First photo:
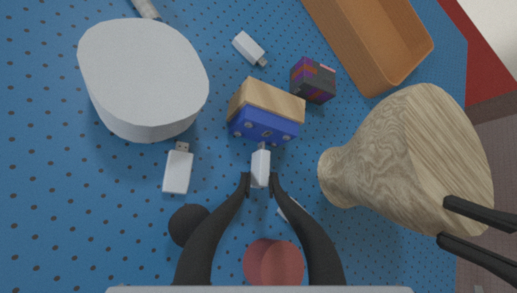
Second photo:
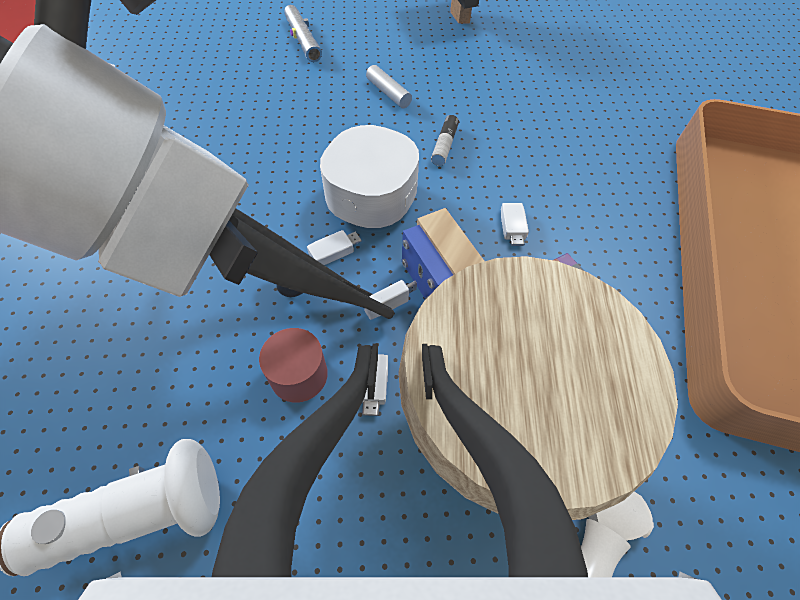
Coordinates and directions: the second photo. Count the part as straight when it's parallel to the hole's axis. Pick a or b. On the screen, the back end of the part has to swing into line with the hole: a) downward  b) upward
b

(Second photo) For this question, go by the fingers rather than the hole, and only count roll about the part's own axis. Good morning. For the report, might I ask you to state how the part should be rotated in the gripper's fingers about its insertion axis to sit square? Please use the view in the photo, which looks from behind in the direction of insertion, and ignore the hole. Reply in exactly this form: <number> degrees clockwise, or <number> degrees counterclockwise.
29.8 degrees counterclockwise

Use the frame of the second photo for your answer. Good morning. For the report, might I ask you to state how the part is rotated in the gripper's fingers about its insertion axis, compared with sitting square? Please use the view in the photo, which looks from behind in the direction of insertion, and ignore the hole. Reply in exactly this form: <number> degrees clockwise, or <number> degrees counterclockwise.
29.8 degrees clockwise

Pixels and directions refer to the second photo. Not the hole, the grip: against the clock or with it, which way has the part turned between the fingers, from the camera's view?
with

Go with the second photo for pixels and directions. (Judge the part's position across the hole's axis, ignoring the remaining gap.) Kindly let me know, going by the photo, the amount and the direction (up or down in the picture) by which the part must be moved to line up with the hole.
Up, 6.3 mm

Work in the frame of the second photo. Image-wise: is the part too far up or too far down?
Too far down

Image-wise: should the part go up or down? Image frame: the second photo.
Up

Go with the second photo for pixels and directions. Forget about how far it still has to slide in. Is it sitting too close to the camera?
No

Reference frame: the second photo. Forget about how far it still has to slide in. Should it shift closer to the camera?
Yes
